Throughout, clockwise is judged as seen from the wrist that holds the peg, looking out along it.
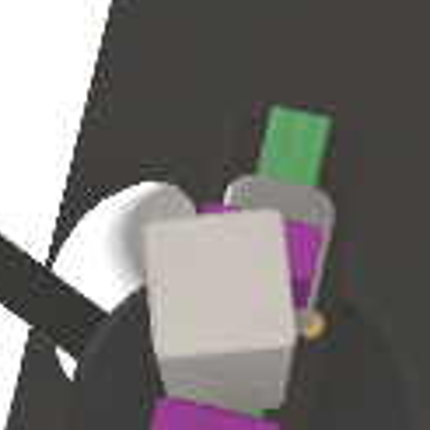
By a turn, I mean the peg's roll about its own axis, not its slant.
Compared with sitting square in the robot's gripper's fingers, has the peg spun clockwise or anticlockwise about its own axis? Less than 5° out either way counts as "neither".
Clockwise
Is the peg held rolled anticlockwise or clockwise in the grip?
Clockwise
